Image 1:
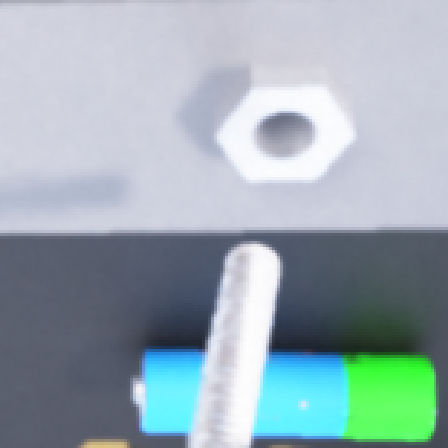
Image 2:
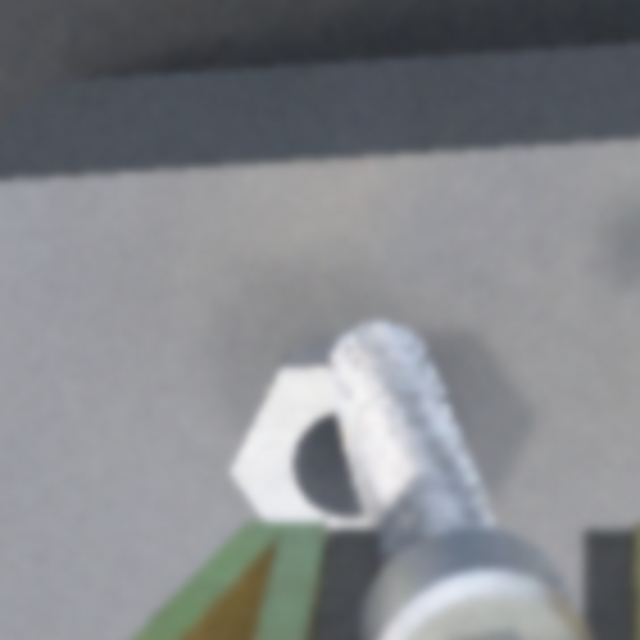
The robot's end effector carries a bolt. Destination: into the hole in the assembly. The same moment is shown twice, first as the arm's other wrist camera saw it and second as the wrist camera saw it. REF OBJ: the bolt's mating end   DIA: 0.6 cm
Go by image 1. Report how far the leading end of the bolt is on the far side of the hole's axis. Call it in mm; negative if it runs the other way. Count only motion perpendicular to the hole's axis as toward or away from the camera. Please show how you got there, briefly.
Image 1: leading end at (253, 262), hole at (284, 135)
Image 2: leading end at (378, 367), hole at (348, 464)
Let g be the gap along the axis, d the offset away from image 1's camera, and s the offset to the right in image 1
s ≈ -4.8 mm
In image 1 it looks 13.5 mm out along the axis: 0.67 g + 0.74 d + 0.02 s = 13.5
In image 2 it looks -5.9 mm out along the axis: 0.36 g - 0.83 d + 0.44 s = -5.9
Solving: g = 10.3 mm, d = 9.0 mm
So: 9.0

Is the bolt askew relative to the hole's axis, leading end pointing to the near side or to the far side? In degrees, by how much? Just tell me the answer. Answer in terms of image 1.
Far side, 2°

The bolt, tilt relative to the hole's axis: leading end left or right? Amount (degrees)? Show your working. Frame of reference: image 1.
Leading end at (253, 262)
20 mm back along its center line: (226, 401)
If it were straight, that would be at (265, 405)
The difference has a component of 37.6 px left
At about 9.89 px/mm, that's 37.6 / 9.89 = 3.8 mm
Its back end leans asin(3.8 / 20) = 11° that way, so its leading end points right
So: Right, 11°

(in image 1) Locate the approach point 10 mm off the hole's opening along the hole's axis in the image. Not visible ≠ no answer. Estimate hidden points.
(291, 198)

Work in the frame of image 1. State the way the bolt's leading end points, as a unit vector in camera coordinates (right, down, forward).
[0.24, -0.70, 0.68]

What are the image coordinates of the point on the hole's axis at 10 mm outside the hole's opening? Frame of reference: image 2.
(330, 523)

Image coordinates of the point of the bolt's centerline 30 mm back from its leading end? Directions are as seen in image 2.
(444, 565)

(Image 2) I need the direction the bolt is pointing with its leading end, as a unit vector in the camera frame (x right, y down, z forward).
[-0.22, -0.13, 0.97]

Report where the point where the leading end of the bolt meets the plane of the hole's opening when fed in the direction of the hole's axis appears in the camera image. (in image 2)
(392, 318)

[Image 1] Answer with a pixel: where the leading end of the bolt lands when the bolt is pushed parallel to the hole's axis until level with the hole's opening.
(248, 198)
